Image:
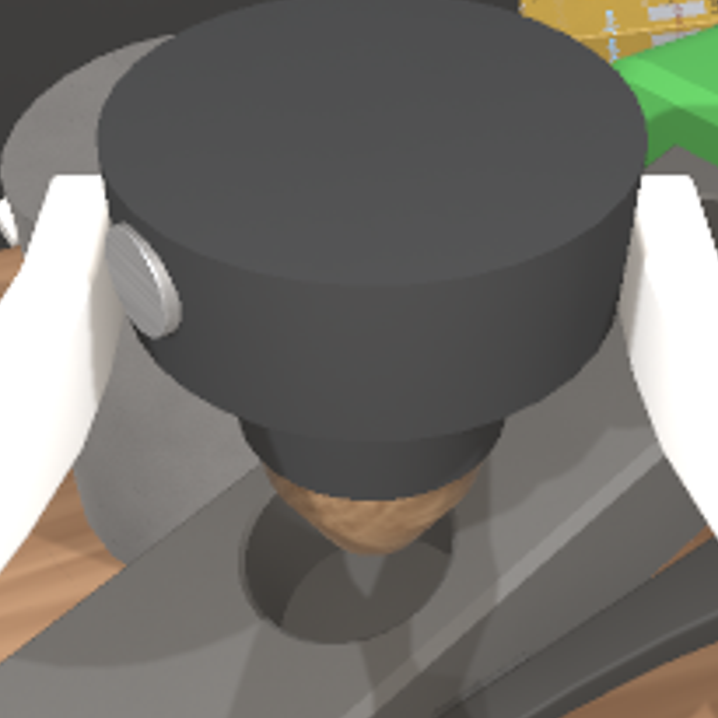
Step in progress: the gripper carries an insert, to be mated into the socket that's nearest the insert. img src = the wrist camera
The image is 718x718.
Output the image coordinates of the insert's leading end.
(372, 514)
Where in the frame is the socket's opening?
(346, 540)
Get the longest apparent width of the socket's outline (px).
215
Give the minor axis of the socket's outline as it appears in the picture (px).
177
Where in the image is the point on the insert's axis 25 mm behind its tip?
(372, 365)
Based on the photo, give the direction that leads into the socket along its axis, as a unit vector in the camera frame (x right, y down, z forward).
[0.21, 0.78, 0.60]
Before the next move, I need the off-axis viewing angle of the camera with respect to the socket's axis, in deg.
37
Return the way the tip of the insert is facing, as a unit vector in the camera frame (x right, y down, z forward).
[0.00, 0.86, 0.51]
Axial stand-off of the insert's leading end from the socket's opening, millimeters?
4.4 mm
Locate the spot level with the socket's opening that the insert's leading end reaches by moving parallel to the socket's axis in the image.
(379, 534)
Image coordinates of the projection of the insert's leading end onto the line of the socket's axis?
(339, 520)
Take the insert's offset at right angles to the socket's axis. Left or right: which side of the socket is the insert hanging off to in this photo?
right
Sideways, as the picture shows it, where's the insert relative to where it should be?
Too far right
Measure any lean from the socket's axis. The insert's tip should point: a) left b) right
b
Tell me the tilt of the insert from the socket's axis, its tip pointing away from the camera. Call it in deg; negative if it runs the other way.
-3
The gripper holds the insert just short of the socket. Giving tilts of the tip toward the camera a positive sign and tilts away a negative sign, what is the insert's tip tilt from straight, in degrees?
+3°
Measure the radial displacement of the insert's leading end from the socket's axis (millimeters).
4.3
